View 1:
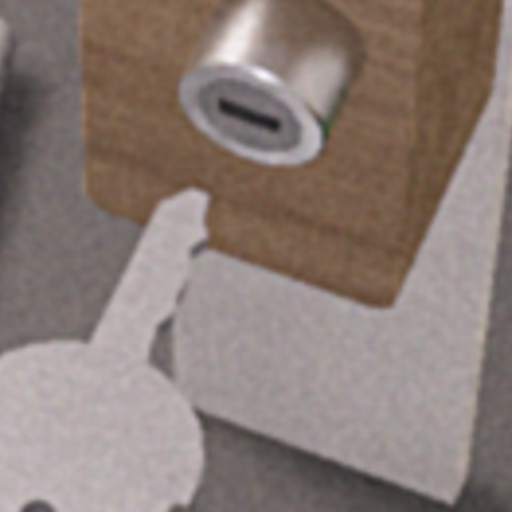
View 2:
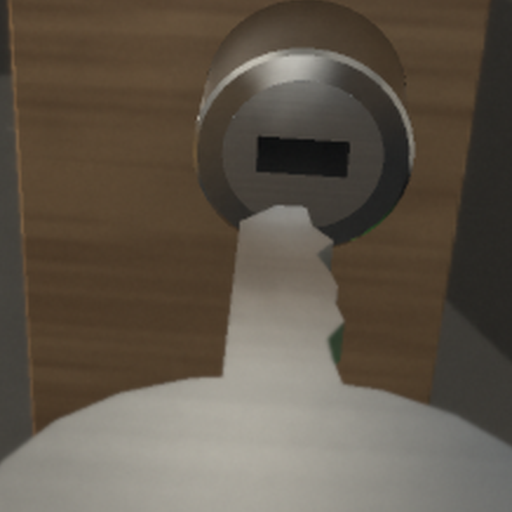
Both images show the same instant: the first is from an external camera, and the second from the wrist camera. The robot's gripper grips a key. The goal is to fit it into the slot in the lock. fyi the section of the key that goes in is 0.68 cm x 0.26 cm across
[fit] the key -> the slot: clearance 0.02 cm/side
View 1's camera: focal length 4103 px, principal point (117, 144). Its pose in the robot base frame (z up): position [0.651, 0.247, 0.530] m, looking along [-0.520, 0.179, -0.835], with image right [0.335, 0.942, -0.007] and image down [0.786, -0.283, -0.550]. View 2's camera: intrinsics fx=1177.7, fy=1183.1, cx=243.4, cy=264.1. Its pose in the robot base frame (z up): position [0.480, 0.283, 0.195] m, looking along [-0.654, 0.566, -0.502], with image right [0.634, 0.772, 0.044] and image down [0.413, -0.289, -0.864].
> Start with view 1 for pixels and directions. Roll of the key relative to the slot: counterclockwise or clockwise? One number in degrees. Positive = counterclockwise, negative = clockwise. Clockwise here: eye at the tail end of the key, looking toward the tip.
0
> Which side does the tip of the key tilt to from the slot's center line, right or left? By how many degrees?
0°
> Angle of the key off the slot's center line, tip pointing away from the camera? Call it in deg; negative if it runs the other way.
+3
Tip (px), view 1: (199, 199)
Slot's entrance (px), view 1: (249, 115)
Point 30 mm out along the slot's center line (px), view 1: (141, 331)
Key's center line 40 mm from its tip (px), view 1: (55, 490)
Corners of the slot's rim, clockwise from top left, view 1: (219, 97), (281, 118), (280, 134), (219, 112)
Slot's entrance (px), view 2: (302, 156)
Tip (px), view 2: (290, 223)
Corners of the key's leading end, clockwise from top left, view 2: (276, 205), (305, 207), (303, 241), (274, 239)
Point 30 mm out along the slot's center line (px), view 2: (291, 378)
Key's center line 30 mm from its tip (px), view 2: (283, 493)
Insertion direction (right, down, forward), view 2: [0.06, -0.50, 0.86]
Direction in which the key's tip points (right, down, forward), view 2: [0.05, -0.45, 0.89]
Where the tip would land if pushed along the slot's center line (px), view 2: (294, 148)
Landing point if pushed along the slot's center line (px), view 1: (244, 110)
